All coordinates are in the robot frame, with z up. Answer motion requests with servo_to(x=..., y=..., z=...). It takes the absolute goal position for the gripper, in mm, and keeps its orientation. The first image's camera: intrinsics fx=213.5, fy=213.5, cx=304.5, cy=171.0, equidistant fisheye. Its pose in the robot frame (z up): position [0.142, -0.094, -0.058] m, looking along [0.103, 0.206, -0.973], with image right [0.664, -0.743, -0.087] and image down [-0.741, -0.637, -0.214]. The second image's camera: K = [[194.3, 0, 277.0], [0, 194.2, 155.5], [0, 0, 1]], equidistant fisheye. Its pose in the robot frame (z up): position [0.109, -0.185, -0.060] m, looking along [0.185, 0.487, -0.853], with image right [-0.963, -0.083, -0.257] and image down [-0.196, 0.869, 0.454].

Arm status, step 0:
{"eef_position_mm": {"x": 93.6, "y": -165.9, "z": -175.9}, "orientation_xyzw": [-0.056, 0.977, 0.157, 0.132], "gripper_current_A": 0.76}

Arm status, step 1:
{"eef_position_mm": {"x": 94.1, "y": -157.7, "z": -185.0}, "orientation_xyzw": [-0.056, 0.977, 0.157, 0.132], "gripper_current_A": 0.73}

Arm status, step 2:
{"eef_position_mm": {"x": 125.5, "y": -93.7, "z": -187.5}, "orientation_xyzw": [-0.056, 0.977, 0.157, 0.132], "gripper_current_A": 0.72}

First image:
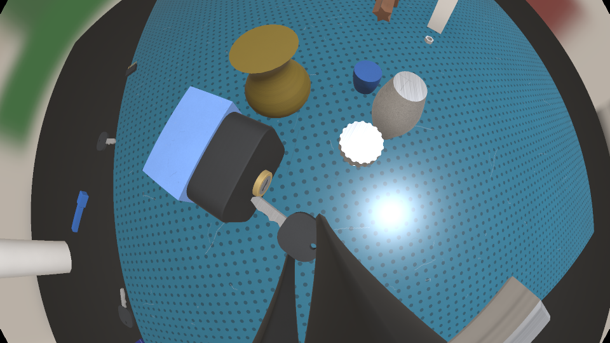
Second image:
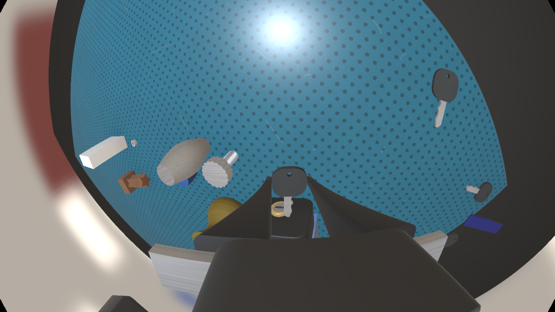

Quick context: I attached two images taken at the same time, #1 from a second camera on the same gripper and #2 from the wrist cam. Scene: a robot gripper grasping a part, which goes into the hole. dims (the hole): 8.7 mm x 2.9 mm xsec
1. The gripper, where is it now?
{"x": 125.5, "y": -93.7, "z": -187.5}
